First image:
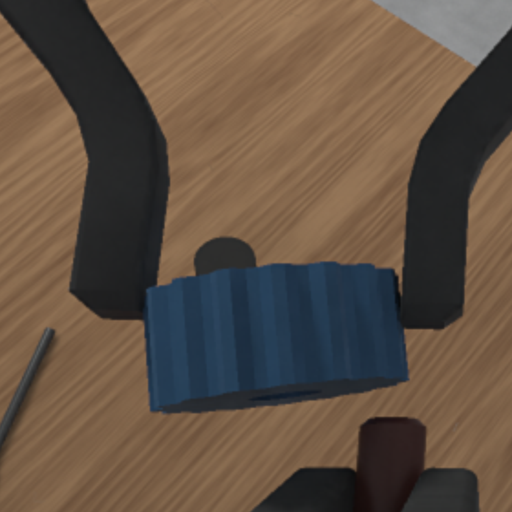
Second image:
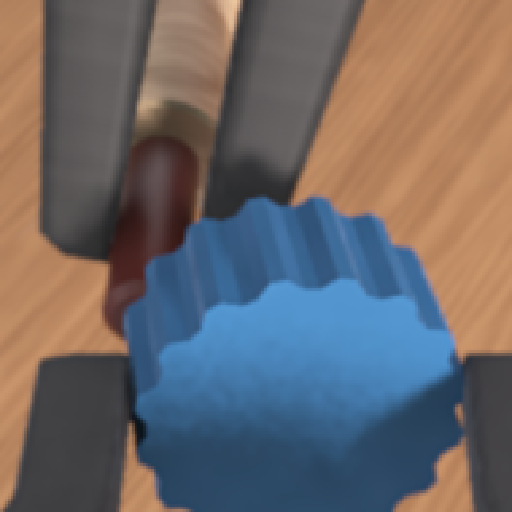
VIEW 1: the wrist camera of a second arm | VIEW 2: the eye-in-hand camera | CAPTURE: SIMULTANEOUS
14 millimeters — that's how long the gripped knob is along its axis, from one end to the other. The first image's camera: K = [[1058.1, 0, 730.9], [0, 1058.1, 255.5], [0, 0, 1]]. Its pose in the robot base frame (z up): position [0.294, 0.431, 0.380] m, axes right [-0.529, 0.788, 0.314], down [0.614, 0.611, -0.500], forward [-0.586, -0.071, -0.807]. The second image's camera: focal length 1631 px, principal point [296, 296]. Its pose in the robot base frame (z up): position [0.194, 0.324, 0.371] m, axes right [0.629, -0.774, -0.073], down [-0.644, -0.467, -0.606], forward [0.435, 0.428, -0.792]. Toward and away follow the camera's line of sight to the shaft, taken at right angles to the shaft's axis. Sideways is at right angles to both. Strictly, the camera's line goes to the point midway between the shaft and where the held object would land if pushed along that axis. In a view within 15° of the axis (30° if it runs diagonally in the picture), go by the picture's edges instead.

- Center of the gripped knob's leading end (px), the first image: [285, 395]
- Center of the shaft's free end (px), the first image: [393, 419]
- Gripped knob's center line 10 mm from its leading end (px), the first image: [278, 315]
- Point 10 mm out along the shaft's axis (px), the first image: [398, 342]
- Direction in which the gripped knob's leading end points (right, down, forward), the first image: [0.15, 0.98, -0.15]
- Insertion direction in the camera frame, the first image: [0.02, 0.96, -0.28]
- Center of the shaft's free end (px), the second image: [144, 320]
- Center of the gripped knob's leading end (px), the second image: [280, 332]
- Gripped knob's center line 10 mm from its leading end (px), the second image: [297, 396]
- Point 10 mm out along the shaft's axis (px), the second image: [136, 389]
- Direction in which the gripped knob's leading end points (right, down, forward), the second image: [-0.16, -0.54, 0.83]
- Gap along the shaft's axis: 2.8 mm
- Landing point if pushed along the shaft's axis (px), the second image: [280, 314]
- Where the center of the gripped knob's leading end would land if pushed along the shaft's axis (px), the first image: [283, 418]

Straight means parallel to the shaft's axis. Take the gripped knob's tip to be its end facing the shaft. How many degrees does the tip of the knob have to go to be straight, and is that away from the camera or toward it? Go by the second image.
6°, toward the camera

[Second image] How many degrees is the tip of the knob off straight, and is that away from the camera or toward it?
6°, away from the camera

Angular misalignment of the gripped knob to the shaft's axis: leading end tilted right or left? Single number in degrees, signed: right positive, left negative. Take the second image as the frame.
-9

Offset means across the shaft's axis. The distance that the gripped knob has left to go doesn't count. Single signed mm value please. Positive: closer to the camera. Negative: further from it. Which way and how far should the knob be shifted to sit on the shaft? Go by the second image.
-1.8
